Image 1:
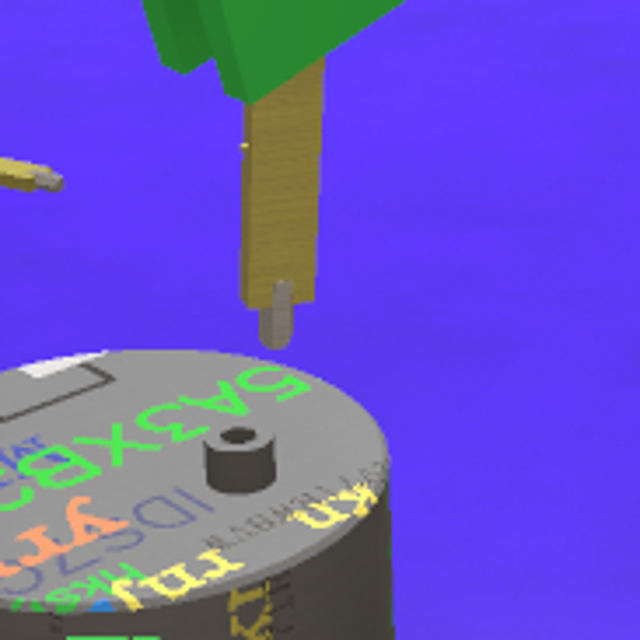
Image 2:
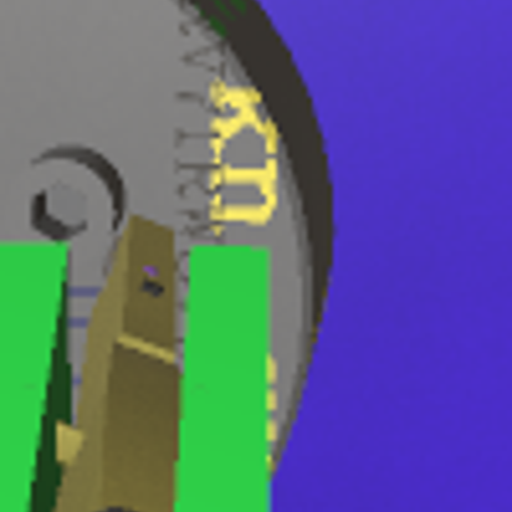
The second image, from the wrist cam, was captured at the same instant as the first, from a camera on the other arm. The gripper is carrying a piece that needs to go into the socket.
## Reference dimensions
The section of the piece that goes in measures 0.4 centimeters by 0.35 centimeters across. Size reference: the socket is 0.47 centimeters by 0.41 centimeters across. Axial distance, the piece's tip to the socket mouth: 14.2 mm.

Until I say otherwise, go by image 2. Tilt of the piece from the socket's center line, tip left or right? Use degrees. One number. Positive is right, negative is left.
-7

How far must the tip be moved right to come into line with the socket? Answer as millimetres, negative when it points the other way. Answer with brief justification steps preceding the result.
Tip at (133, 254), socket at (59, 213)
Gap along the axis ≈ 14.2 mm
Pushed straight in, it lands at (160, 212)
Its miss has a component of 100.9 px right
Scale that way ≈ 13.12 px/mm
Offset = 100.9 / 13.12 = 7.7 mm
Answer: -7.7

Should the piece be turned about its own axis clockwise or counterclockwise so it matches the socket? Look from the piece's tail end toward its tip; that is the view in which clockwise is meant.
counterclockwise
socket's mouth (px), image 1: (238, 435)
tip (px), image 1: (275, 343)
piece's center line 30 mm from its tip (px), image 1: (283, 92)
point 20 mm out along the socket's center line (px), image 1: (227, 278)
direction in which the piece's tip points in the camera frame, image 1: [-0.02, 0.86, 0.50]
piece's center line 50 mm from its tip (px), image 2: (117, 488)
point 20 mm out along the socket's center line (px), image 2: (7, 274)
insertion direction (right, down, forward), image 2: [0.09, -0.06, 0.99]
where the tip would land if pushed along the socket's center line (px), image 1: (281, 456)
